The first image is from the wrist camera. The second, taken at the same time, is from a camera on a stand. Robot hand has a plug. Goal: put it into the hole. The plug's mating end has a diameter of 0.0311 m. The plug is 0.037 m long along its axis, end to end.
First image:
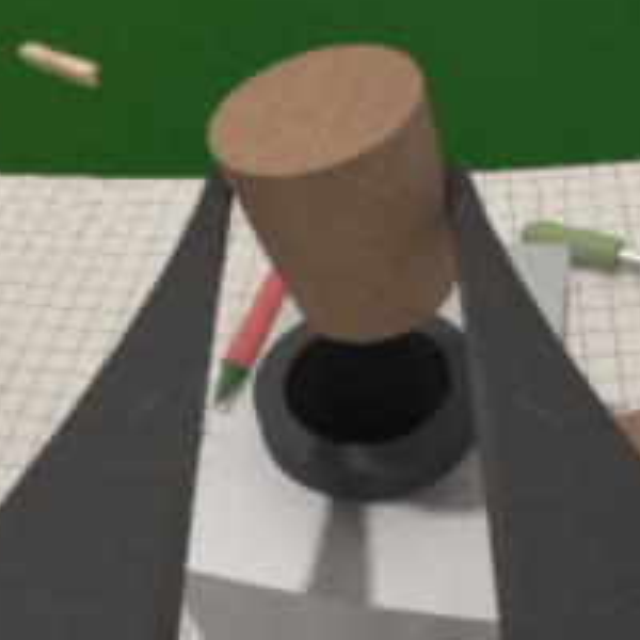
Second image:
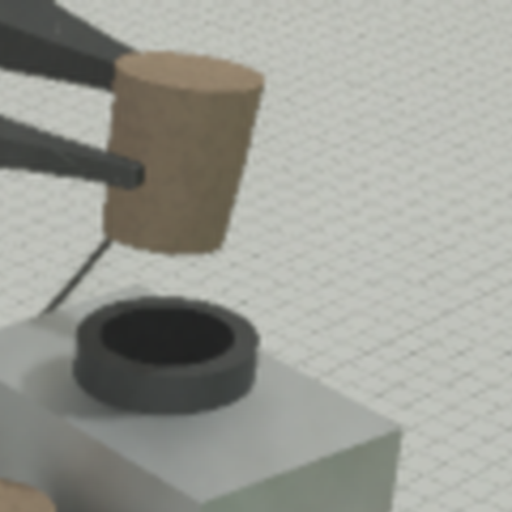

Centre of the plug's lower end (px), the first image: (377, 281)
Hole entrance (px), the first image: (366, 379)
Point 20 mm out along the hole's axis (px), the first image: (355, 306)
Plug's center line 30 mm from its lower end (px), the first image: (327, 142)
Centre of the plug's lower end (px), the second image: (162, 236)
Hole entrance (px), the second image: (167, 335)
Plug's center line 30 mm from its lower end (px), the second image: (185, 103)
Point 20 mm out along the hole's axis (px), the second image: (174, 255)
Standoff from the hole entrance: 26 mm
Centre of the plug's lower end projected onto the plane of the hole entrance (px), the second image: (154, 341)
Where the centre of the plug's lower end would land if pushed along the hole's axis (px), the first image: (391, 379)
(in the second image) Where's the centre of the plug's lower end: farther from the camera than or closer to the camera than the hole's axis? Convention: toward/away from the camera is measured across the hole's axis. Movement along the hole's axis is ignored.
Closer
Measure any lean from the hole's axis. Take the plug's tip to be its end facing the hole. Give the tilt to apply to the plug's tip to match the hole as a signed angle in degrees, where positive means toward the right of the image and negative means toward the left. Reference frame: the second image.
+5°
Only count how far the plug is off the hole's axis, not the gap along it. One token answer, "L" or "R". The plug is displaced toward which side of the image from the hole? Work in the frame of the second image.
L
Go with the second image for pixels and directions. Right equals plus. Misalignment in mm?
-3 mm
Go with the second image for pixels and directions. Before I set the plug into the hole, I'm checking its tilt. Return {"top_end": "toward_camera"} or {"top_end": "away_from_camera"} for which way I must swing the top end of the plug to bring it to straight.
{"top_end": "toward_camera"}
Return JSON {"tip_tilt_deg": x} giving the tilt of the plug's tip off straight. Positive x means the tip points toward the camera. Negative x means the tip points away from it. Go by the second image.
{"tip_tilt_deg": 8}
